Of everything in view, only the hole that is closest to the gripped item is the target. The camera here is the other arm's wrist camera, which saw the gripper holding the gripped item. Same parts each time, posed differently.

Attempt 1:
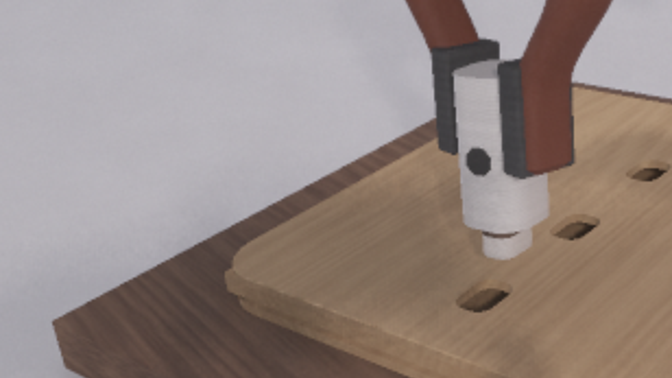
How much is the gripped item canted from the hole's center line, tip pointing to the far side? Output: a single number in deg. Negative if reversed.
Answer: -6.8
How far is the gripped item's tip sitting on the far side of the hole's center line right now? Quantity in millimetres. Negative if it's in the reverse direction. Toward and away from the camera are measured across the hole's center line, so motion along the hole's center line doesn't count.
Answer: 6.4
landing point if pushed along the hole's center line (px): (510,280)

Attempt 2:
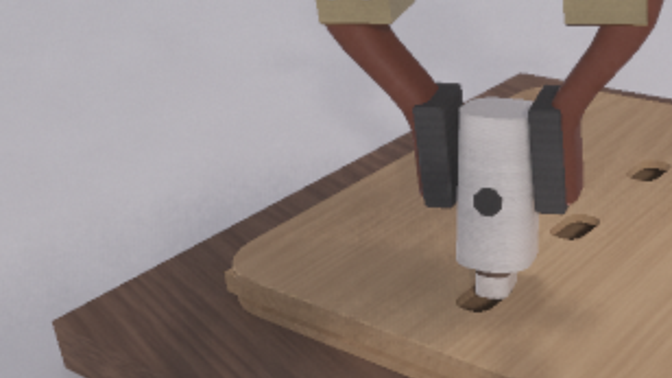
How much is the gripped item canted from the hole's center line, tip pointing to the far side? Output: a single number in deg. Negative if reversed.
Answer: -6.8
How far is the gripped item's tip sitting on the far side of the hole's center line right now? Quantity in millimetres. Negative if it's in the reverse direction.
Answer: 1.2
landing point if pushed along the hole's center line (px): (496,291)

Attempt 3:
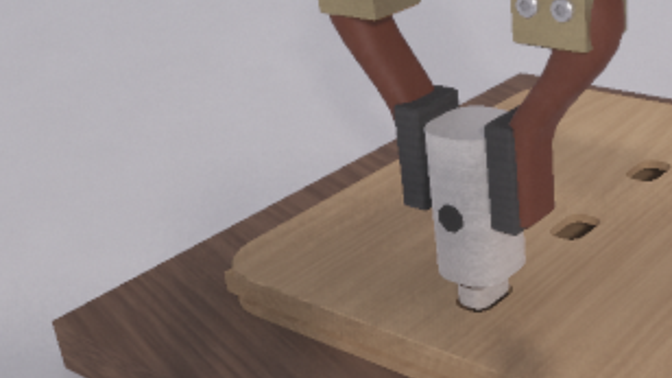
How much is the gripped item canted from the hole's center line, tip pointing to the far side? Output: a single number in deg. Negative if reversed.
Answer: 0.0
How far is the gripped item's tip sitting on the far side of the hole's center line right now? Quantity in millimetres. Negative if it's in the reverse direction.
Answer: 0.0
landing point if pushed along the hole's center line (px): (484,295)

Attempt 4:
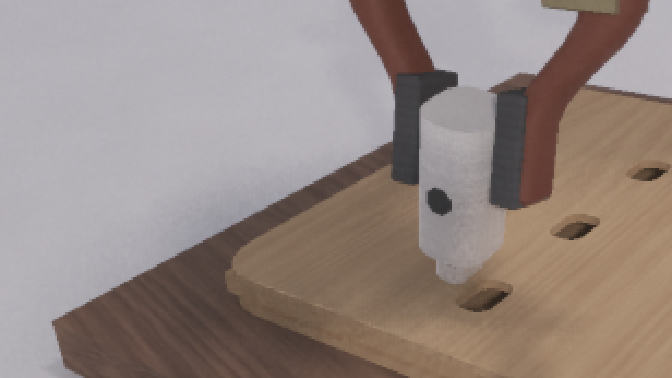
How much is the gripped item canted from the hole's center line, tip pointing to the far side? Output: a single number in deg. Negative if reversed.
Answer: 8.6
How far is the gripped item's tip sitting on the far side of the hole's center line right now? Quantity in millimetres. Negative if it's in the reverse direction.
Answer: 6.8
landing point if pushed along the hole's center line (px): (461,283)

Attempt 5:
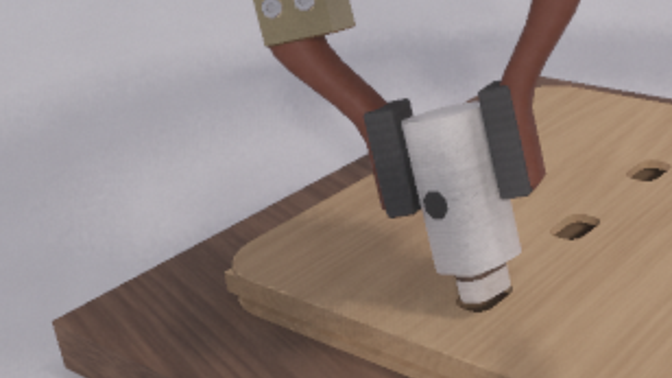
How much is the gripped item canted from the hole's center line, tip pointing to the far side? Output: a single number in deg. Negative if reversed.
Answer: -13.8
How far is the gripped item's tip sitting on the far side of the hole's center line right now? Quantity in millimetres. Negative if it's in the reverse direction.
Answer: -1.6
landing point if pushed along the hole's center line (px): (486,298)

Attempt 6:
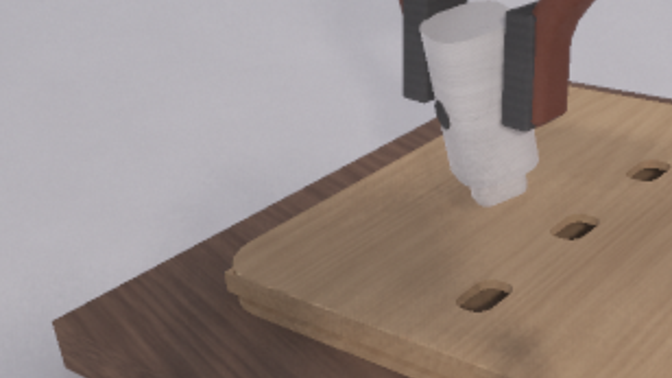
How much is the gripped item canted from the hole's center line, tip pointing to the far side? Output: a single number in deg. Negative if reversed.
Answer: 7.5
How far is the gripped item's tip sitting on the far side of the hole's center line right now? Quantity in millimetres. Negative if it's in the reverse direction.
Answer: 7.7
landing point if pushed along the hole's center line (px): (505,277)

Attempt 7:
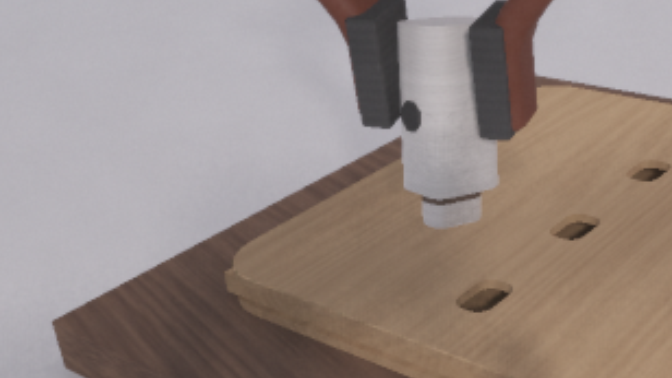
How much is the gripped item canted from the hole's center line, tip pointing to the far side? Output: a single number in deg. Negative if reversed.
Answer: -10.8
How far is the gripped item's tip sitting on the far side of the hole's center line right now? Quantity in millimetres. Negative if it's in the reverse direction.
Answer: -6.6
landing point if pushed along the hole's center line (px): (460,312)

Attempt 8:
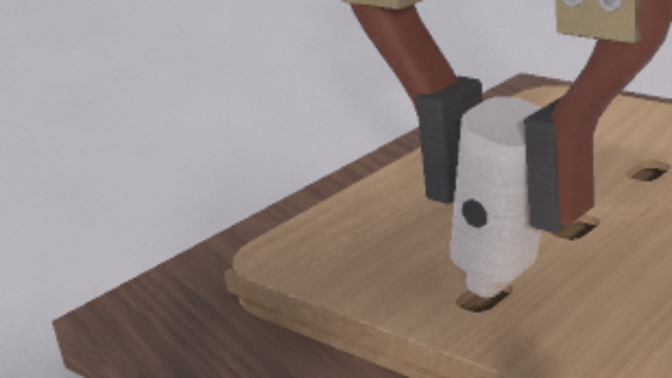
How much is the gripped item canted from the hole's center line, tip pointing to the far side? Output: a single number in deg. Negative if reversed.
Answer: 9.2
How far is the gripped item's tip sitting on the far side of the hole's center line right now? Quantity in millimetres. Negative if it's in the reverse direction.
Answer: -0.3
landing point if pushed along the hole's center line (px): (492,295)
